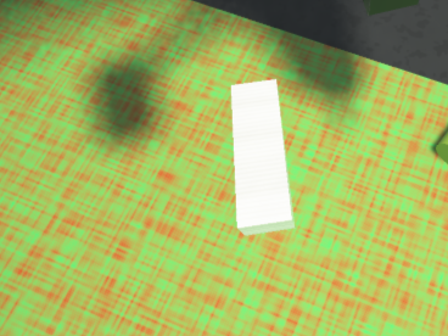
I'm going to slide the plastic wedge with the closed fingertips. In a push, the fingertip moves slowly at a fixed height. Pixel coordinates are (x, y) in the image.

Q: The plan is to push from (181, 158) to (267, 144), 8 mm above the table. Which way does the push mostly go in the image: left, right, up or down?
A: right

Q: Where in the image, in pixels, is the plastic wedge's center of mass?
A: (261, 168)

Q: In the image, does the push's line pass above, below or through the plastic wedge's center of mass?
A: Above it

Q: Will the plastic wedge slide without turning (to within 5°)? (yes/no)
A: no
